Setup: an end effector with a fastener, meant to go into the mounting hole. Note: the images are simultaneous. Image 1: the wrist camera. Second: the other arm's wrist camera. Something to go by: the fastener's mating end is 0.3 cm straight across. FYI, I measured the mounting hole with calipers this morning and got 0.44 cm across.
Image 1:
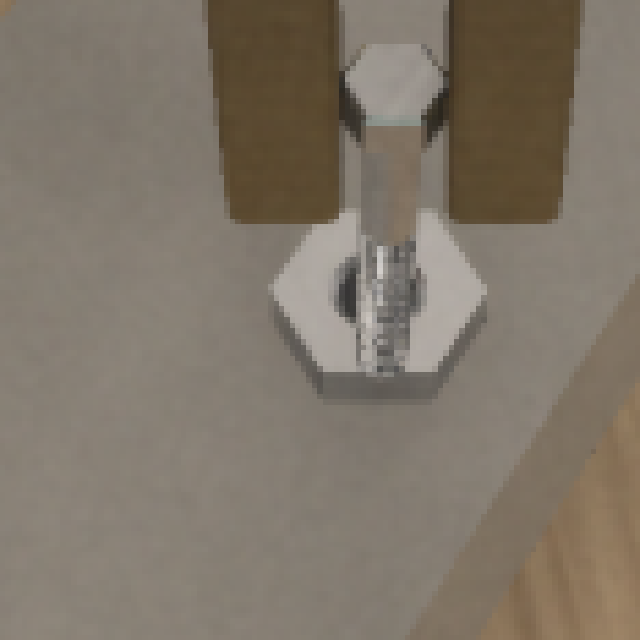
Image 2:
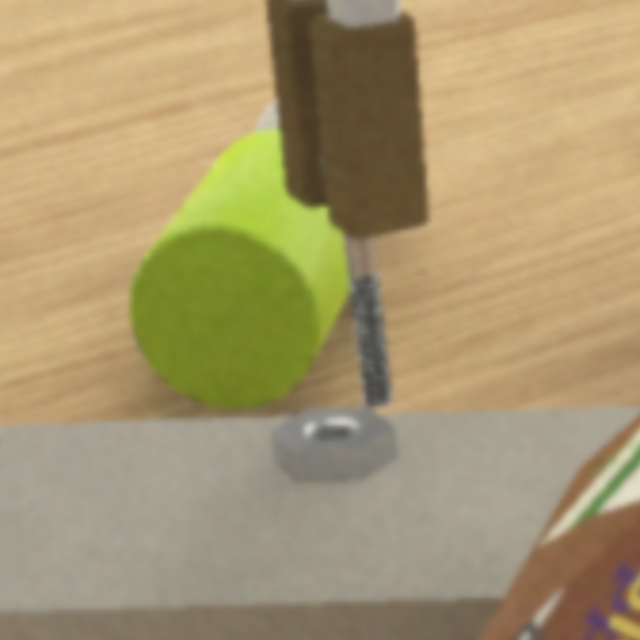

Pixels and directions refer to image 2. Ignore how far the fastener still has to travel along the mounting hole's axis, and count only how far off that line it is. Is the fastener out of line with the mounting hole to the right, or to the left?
right
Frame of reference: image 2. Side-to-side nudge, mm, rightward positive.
-4.7 mm
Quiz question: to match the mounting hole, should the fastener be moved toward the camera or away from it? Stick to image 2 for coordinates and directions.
Toward it
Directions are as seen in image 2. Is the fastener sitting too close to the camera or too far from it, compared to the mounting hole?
Too far
